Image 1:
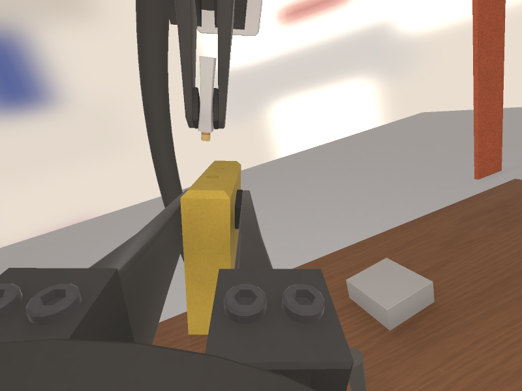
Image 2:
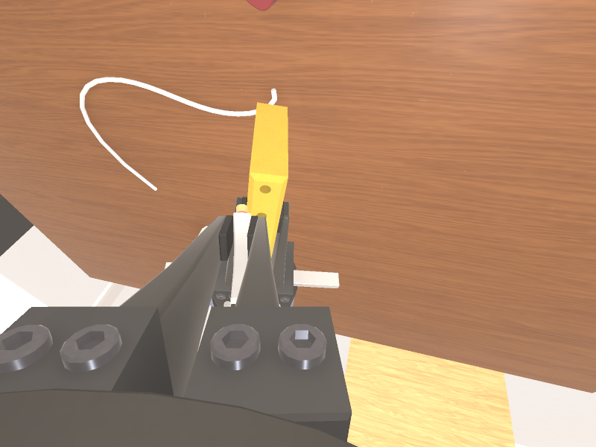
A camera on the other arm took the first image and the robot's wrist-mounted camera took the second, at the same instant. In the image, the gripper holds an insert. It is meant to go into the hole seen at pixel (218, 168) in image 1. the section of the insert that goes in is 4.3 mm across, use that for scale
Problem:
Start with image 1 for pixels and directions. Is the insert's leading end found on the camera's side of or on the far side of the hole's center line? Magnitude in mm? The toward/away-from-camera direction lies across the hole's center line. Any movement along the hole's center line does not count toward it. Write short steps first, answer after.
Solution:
Image 1: tip at (205, 140), hole at (218, 168)
Image 2: tip at (242, 207), hole at (261, 216)
Let g be the gap along the axis, d the offset away from image 1's camera, and s the offset to the right in image 1
s ≈ -5.6 mm
In image 1 it looks 13.6 mm out along the axis: 0.98 g + 0.19 d = 13.6
In image 2 it looks -2.9 mm out along the axis: 0.76 g - 0.65 d - 0.07 s = -2.9
Solving: g = 10.5 mm, d = 17.4 mm
So: Far side, 17.4 mm
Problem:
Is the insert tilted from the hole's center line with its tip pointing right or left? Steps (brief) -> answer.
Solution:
Tip at (205, 140)
30 mm back along its center line: (207, 71)
If it were straight, that would be at (203, 72)
The difference has a component of 4.1 px right
At about 2.32 px/mm, that's 4.1 / 2.32 = 1.8 mm
Its back end leans asin(1.8 / 30) = 3° that way, so its tip points left
So: Left
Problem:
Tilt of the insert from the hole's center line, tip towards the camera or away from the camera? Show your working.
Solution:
If it were straight, the insert would be seen about 85° from end-on
It's seen about 76° from end-on
Its back end leans 85 - 76 = 9° towards the camera, so its tip points away from the camera
So: Away
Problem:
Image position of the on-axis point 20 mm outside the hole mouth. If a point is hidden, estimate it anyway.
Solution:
(218, 120)
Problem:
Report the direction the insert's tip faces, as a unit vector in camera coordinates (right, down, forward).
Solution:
[-0.11, 0.90, 0.41]
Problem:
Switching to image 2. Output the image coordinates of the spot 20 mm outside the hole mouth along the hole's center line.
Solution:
(259, 254)
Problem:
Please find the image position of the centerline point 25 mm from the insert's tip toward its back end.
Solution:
(241, 269)
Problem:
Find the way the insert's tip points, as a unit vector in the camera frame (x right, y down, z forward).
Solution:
[-0.08, -0.86, 0.51]
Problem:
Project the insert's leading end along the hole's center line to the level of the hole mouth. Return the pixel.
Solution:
(244, 187)
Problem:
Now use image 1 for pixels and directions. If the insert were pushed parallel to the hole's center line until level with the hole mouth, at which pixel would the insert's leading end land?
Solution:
(206, 161)
